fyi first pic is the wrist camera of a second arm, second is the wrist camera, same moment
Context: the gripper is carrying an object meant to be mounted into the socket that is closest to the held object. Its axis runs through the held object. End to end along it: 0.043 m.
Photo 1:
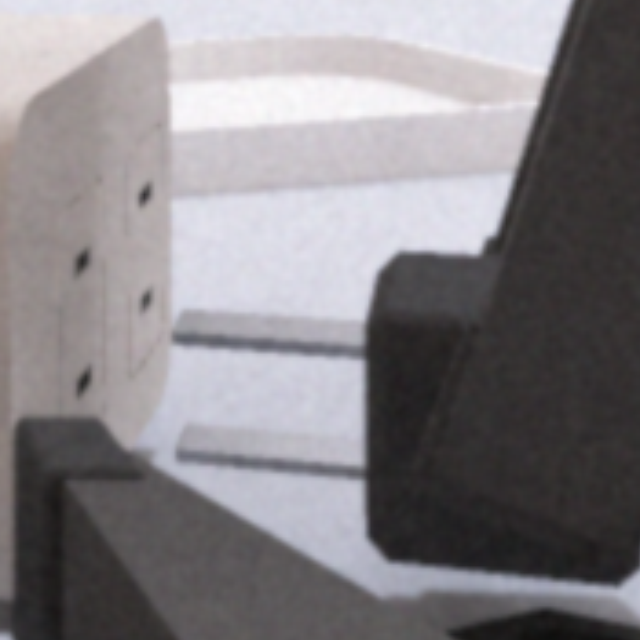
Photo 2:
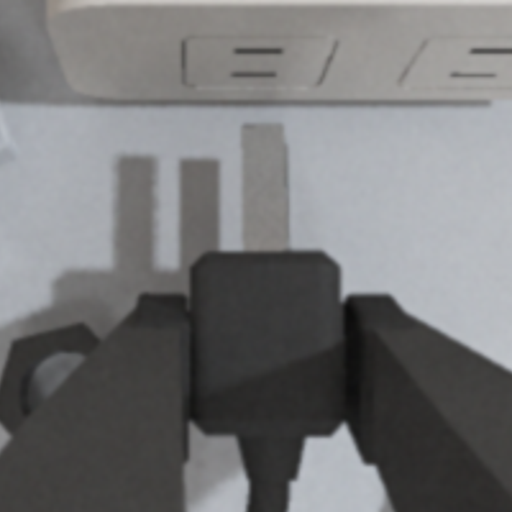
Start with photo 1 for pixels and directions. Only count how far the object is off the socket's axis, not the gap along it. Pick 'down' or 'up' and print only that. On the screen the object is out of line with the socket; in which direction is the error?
down
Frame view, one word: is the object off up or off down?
down
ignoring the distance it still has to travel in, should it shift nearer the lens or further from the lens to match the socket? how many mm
nearer the lens, 3.3 mm
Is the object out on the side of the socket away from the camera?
Yes
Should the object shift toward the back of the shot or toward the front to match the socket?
Toward the front
